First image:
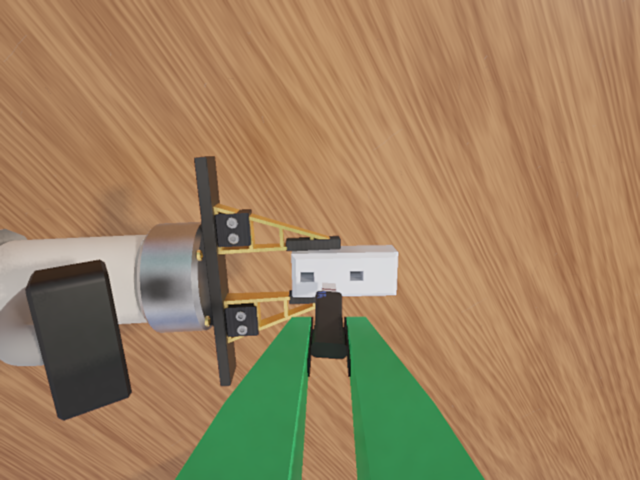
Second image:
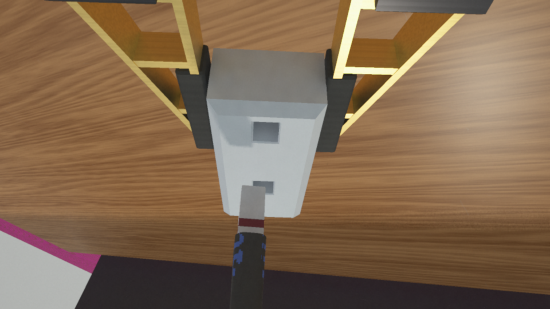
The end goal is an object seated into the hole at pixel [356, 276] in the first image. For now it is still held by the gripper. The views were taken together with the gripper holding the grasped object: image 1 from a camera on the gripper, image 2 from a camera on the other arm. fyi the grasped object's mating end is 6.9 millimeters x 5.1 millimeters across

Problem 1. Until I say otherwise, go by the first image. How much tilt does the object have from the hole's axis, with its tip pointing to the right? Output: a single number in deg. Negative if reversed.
3
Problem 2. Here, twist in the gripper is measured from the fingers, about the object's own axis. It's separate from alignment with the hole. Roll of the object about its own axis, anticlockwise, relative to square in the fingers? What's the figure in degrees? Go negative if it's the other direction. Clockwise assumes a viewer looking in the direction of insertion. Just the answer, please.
-4
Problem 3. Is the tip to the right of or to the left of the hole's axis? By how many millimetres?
14.9 mm left
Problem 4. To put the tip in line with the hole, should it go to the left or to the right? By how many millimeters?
14.9 mm right
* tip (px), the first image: (328, 287)
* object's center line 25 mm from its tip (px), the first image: (328, 309)
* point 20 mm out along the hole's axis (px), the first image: (361, 291)
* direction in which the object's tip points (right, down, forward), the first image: [0.02, -0.26, 0.97]
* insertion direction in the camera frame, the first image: [-0.03, -0.25, 0.97]
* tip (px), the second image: (252, 193)
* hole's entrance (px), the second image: (263, 188)
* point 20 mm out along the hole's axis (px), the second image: (260, 264)
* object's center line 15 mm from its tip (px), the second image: (248, 260)
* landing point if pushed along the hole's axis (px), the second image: (254, 158)
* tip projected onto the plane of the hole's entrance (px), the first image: (327, 281)
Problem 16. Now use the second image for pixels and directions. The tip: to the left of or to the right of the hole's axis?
left
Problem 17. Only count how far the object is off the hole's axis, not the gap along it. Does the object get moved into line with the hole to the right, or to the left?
right
